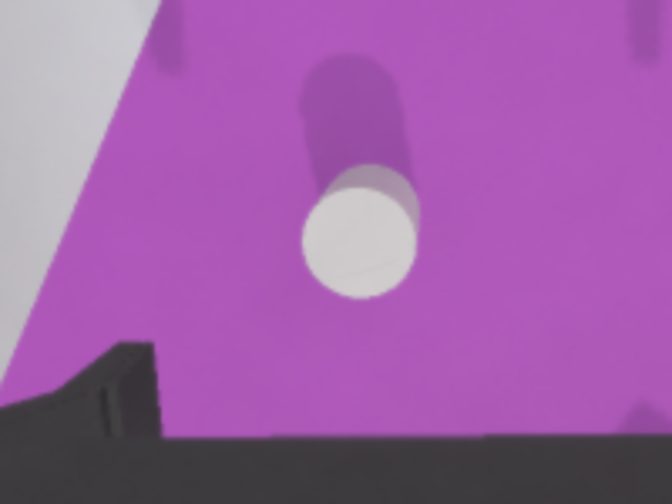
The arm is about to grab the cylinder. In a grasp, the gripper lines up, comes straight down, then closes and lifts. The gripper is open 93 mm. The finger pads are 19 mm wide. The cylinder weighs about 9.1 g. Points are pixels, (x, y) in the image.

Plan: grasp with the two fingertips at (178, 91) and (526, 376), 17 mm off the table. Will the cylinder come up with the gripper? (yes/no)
yes
